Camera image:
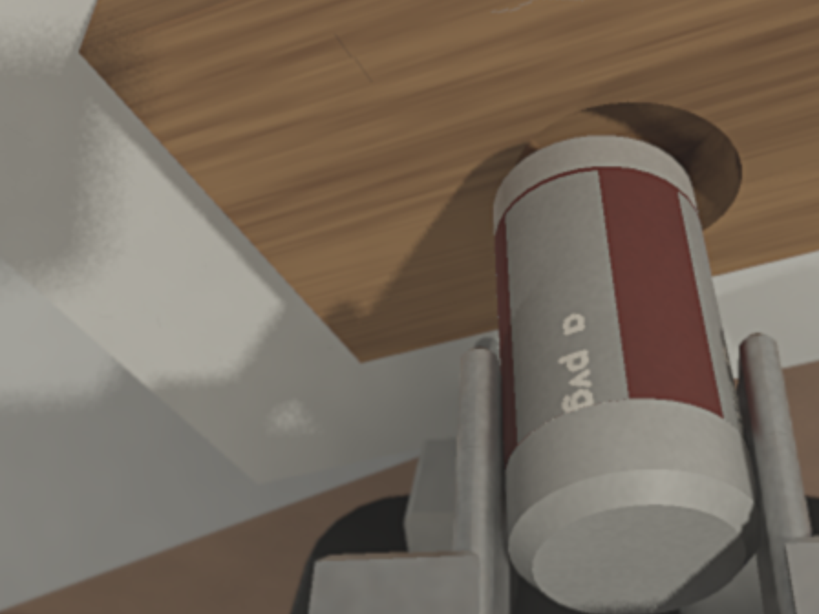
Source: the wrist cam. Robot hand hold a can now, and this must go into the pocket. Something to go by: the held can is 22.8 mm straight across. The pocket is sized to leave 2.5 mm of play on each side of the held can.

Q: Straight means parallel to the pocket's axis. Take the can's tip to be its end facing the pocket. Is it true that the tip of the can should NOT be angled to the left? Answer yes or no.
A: yes
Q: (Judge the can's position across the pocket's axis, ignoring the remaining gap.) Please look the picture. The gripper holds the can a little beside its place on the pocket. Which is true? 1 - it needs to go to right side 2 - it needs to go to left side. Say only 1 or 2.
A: 1
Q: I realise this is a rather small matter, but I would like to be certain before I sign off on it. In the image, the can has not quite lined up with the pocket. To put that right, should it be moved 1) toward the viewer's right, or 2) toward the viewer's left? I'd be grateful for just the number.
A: 1
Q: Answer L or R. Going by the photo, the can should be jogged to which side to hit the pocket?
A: R
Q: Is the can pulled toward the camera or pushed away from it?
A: pulled
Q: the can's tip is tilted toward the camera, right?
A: no
